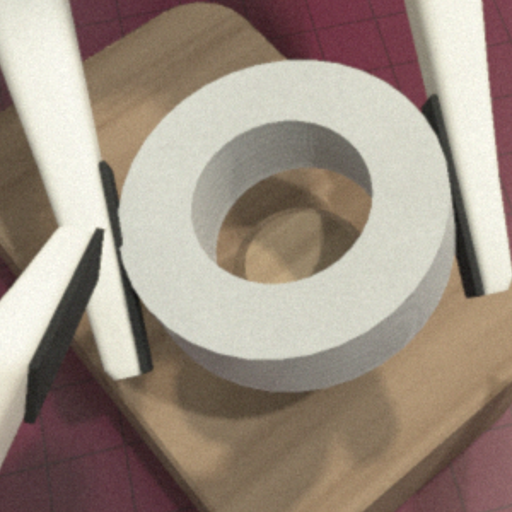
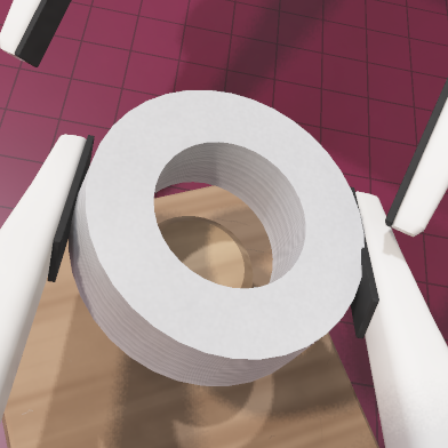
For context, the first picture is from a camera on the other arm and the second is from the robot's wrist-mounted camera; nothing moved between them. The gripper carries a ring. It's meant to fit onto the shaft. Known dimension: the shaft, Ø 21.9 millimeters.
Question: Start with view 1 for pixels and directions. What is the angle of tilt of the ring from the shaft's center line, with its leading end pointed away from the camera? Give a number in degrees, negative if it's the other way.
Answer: 1.0
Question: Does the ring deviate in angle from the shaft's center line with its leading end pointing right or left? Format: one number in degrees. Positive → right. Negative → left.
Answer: 8.7
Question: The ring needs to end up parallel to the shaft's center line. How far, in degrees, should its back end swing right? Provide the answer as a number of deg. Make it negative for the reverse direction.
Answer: 8.7
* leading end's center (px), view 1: (299, 242)
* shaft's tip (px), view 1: (303, 263)
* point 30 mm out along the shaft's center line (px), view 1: (296, 160)
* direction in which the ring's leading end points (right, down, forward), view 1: [0.13, 0.46, 0.88]
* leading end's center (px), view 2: (203, 247)
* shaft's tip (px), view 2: (195, 265)
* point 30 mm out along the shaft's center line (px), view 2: (228, 175)
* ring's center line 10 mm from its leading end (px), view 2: (223, 221)
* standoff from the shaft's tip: 7.0 mm
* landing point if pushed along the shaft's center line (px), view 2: (197, 265)
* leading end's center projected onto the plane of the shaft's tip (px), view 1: (300, 263)
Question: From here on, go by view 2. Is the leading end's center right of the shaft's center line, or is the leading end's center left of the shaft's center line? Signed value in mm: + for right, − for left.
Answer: 0.4
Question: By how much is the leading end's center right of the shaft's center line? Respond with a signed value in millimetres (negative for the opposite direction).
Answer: 0.4
